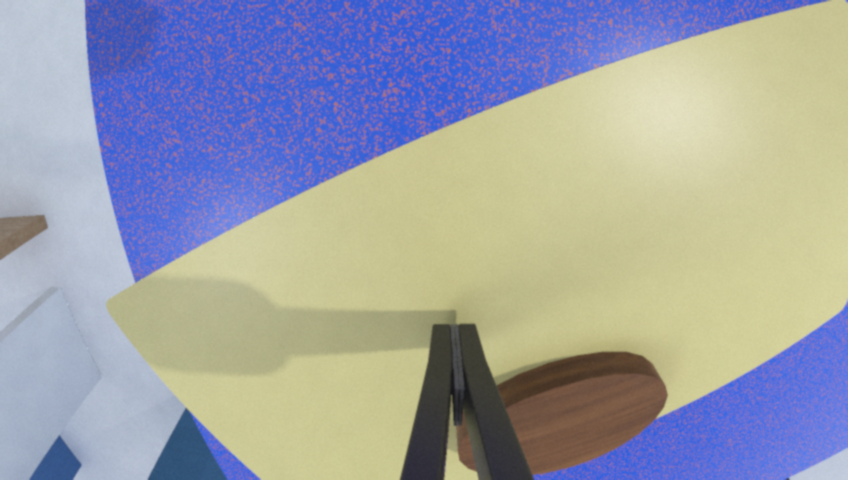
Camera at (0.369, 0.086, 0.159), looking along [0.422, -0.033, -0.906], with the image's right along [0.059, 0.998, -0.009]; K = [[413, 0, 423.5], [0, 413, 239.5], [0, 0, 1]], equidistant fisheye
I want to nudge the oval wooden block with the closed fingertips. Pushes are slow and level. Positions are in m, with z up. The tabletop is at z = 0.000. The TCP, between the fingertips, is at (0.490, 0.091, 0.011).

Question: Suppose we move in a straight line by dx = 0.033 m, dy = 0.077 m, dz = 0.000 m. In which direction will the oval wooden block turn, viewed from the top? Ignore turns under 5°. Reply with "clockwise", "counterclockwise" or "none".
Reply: clockwise

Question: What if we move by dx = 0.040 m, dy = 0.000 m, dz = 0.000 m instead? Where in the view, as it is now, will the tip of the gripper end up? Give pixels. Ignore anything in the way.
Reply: (454, 401)
